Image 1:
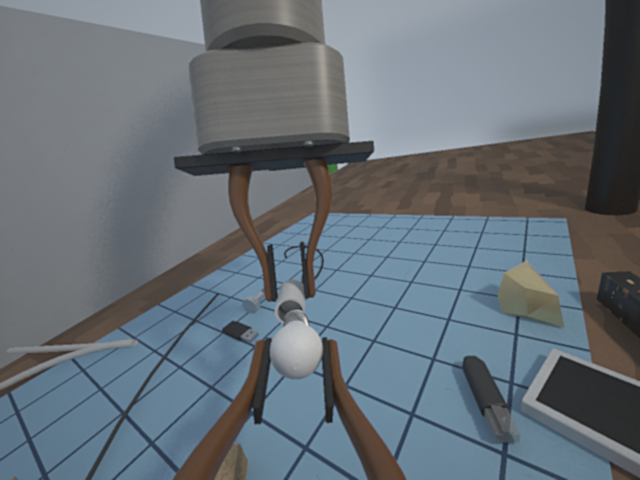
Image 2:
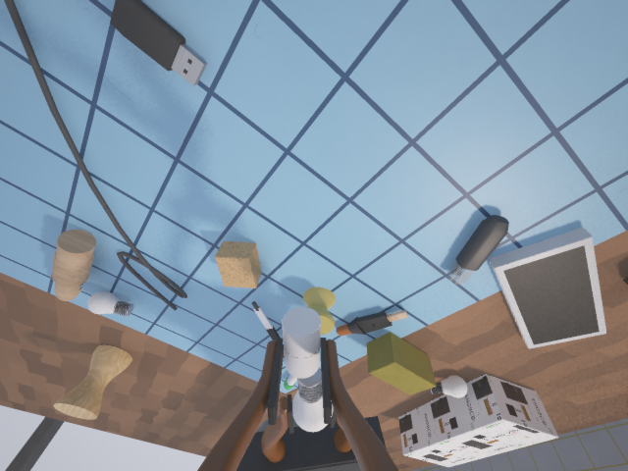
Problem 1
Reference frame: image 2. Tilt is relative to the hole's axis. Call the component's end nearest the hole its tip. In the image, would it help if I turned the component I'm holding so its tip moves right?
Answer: Yes
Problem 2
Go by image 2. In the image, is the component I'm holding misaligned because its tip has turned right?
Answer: No
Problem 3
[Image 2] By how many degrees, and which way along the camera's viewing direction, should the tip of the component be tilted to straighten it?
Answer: 2.5° toward the camera
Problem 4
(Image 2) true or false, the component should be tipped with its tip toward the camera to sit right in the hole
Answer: true
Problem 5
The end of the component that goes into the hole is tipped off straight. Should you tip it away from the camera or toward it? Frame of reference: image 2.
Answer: toward
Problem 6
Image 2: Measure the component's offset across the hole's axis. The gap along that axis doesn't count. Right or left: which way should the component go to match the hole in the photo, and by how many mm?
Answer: Left, 3 mm
